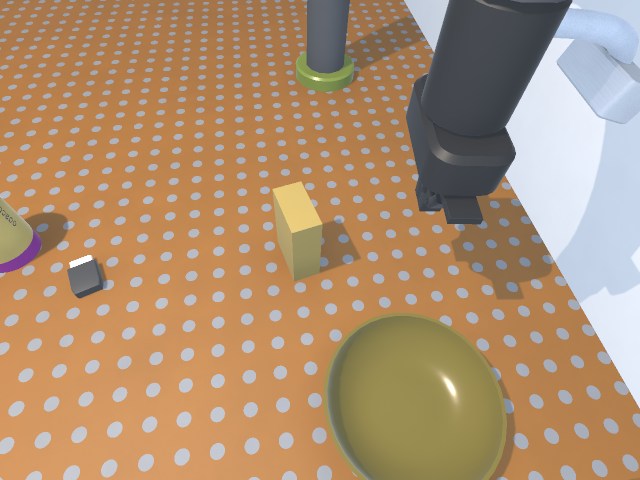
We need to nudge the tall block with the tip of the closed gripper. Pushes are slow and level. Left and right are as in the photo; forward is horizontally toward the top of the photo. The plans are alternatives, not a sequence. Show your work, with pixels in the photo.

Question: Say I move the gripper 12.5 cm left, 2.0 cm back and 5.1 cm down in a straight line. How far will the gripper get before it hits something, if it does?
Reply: Path of the gripper's tip: (427, 200) to (273, 252)
Height above the table: 11.3 cm to 6.2 cm
After 8.2 cm, a finger hits the tall block at (322, 224).
Answer: About 8.2 cm

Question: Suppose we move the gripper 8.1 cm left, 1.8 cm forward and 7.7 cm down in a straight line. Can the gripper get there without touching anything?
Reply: Path of the gripper's tip: (427, 200) to (322, 235)
Height above the table: 11.3 cm to 3.5 cm
After 10.1 cm, a finger hits the tall block at (321, 233).
Answer: No.

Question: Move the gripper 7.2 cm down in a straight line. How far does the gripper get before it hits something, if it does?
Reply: Path of the gripper's tip: (427, 200) to (407, 249)
Height above the table: 11.3 cm to 4.1 cm
Nothing is in the way.
Answer: All the way
